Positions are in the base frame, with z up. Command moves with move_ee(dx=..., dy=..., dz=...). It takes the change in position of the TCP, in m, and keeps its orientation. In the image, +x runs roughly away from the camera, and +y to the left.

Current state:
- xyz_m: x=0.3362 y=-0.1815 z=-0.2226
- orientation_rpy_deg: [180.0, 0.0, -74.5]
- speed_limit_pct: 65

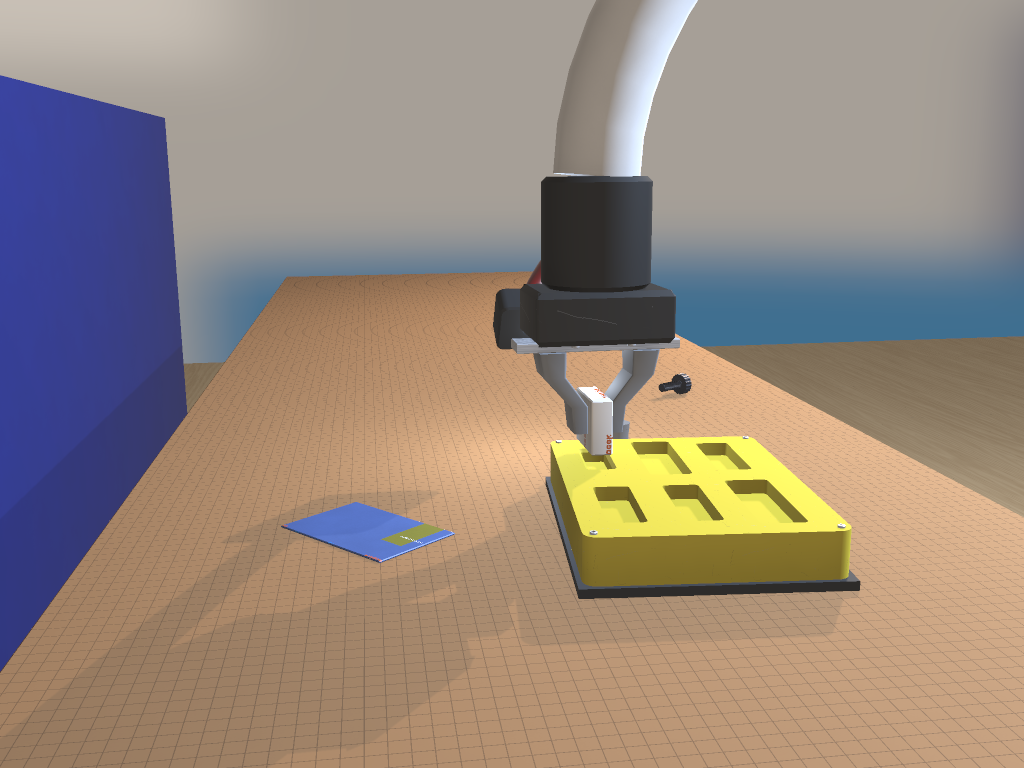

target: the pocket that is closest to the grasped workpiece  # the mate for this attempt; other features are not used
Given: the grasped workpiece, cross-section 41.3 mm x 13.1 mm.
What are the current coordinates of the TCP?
x=0.3362 y=-0.1815 z=-0.2226
